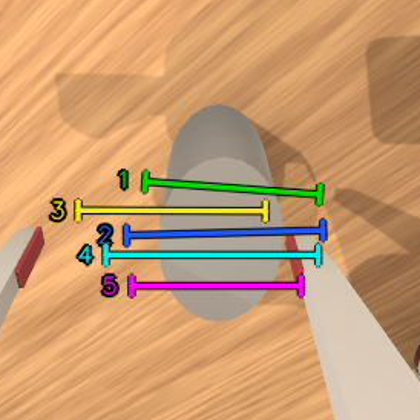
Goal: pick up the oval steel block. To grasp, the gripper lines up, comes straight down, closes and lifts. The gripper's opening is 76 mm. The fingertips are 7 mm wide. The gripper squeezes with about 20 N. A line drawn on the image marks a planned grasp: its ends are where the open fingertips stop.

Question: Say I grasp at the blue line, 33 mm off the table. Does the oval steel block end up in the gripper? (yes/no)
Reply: yes
